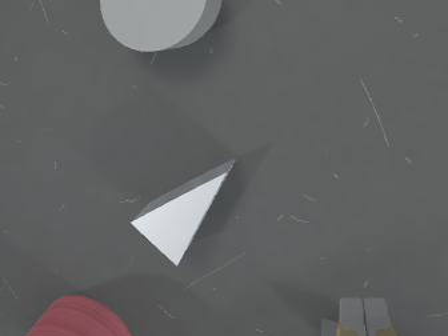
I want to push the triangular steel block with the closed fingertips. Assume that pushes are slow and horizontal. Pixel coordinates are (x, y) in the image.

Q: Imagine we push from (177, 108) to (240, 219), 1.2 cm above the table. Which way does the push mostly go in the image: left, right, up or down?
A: down

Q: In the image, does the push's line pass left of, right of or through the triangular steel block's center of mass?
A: Right of it

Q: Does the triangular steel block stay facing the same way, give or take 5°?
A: No
